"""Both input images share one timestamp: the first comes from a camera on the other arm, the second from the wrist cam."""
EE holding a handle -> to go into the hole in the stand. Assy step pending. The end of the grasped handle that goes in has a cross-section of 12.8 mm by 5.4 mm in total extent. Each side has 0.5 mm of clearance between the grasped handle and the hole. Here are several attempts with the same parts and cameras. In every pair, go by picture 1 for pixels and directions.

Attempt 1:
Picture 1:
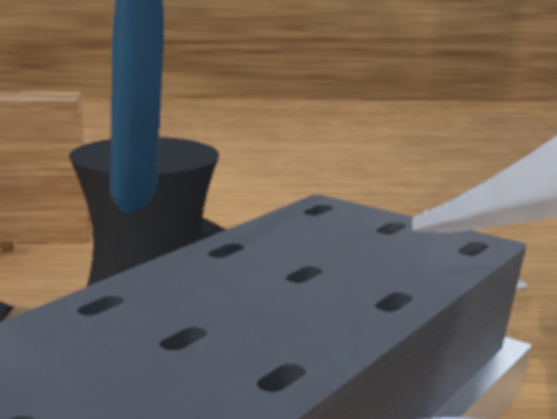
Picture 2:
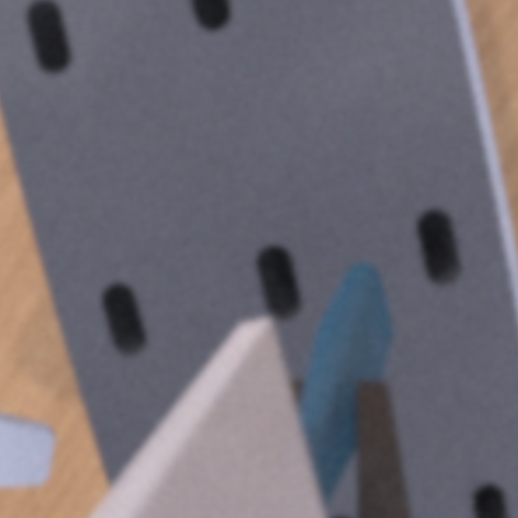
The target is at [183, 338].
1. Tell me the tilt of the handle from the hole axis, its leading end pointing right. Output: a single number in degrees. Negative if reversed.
-4
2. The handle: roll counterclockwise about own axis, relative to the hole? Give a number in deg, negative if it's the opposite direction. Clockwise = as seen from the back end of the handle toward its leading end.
1
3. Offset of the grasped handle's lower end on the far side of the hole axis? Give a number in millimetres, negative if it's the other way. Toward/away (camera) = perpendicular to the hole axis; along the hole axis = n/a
11
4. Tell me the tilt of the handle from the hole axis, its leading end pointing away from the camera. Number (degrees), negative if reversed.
5
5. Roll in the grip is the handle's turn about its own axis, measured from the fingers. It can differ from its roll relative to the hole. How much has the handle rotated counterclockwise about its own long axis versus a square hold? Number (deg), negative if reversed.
14
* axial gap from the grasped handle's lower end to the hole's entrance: 29 mm

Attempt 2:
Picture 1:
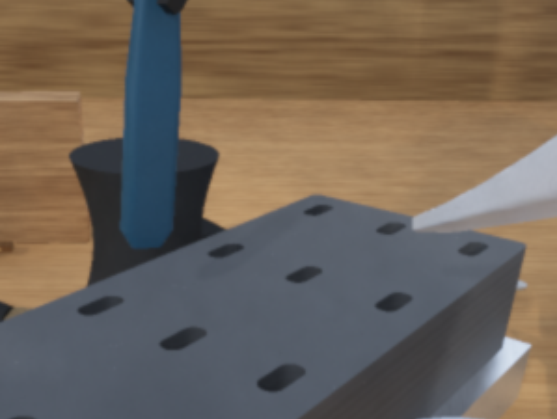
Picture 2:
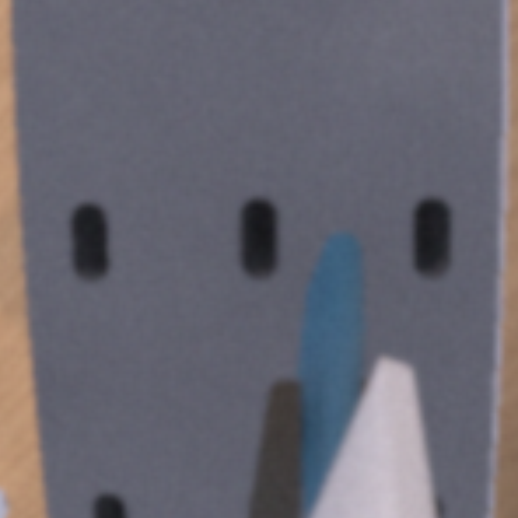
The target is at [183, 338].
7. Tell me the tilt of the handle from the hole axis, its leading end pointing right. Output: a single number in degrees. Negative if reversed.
-5
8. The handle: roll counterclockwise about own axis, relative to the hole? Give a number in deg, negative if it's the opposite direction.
-21
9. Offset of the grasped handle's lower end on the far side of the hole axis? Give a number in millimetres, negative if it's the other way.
9
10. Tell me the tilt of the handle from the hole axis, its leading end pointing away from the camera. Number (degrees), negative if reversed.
-4
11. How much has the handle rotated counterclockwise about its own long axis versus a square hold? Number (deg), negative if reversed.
-21
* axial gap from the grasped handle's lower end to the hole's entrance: 20 mm

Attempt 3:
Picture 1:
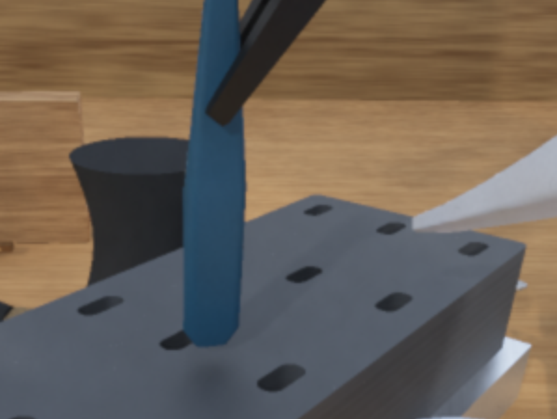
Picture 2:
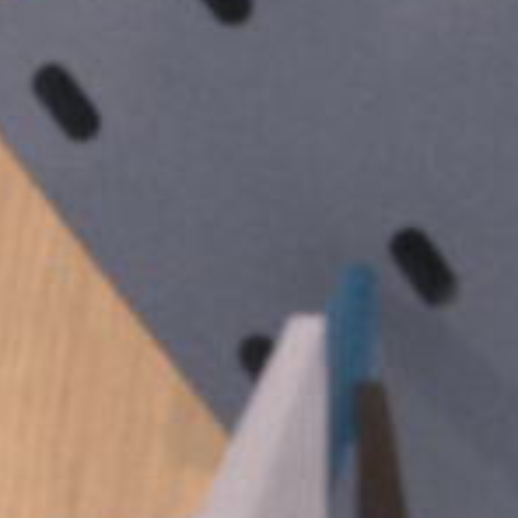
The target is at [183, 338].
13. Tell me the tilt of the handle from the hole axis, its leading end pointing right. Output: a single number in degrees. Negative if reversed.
-1
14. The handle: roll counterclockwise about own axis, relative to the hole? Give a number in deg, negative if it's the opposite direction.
-36
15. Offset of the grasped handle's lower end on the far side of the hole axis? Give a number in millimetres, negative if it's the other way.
-8
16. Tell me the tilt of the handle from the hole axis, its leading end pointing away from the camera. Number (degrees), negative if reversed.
3
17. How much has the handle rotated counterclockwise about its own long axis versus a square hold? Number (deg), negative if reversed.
0
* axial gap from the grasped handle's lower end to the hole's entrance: 3 mm
